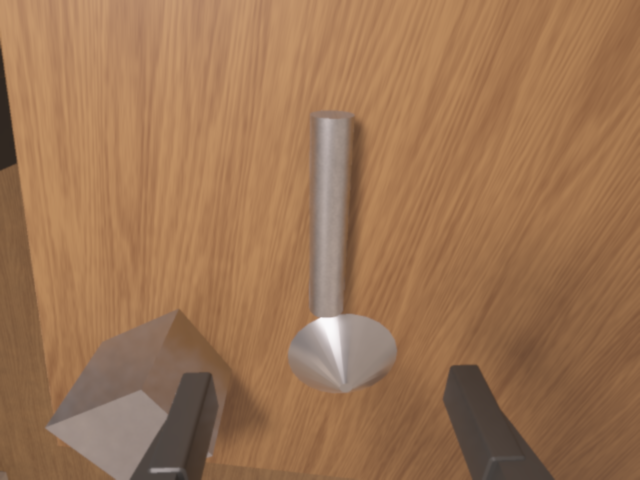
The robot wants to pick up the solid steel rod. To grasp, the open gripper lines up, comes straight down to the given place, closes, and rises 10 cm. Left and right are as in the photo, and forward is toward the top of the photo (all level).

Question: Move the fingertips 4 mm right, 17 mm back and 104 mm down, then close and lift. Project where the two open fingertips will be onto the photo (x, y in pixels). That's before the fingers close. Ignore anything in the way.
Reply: (268, 252) and (387, 250)

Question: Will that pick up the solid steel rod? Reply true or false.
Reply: true

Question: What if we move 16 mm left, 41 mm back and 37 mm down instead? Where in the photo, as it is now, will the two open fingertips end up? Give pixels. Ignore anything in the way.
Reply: (209, 382) and (364, 377)

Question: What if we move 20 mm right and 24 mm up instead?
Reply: (280, 476) and (564, 466)

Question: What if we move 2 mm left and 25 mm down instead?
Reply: (226, 328) and (416, 323)
